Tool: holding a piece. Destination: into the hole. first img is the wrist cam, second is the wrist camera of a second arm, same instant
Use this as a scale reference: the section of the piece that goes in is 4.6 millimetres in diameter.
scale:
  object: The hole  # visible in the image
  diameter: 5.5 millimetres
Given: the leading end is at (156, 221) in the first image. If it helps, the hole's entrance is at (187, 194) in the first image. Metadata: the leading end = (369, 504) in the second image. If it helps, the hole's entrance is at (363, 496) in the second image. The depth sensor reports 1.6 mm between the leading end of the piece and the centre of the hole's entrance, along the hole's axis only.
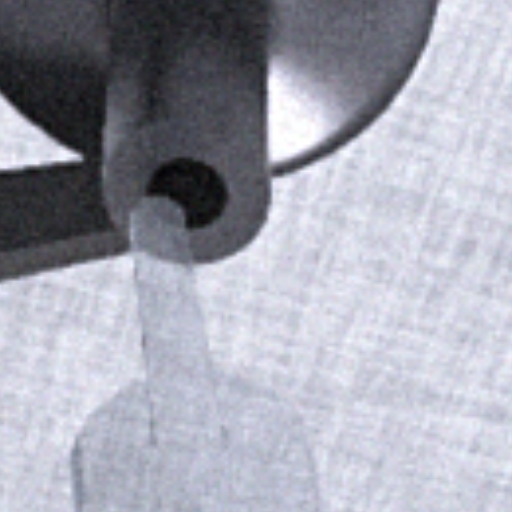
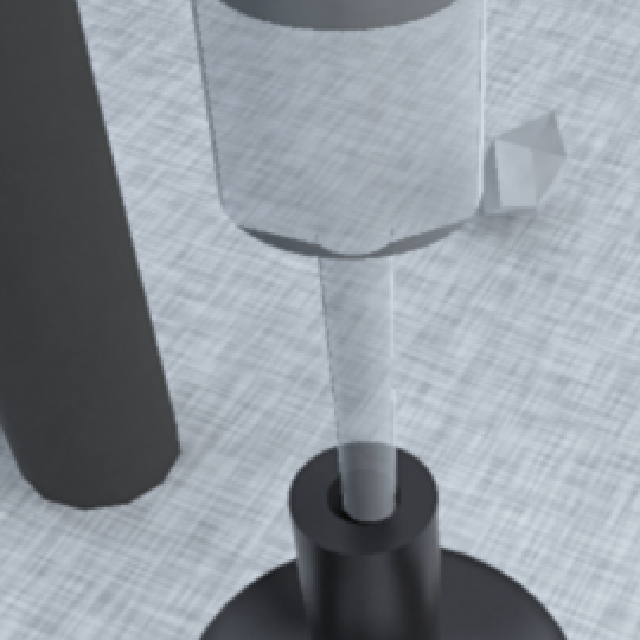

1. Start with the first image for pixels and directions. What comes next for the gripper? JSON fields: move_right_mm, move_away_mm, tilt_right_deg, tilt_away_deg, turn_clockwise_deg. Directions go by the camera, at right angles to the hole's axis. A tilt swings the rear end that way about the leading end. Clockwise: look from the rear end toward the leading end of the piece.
{"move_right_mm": 2.0, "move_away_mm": -1.1, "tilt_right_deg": -6, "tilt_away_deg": 1, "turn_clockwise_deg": 0}
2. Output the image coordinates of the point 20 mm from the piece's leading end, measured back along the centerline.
(186, 421)
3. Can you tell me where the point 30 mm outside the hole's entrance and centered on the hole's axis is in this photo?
(182, 506)
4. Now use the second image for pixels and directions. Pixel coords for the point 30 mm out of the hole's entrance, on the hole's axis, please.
(328, 126)
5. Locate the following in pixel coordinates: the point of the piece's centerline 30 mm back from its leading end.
(345, 90)
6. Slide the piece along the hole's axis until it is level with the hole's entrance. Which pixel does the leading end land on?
(371, 518)
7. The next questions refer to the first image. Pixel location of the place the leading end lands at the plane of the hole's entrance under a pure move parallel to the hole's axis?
(157, 206)
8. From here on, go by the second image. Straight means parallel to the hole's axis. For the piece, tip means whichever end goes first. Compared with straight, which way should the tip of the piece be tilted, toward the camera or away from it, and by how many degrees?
Away from the camera, 6°
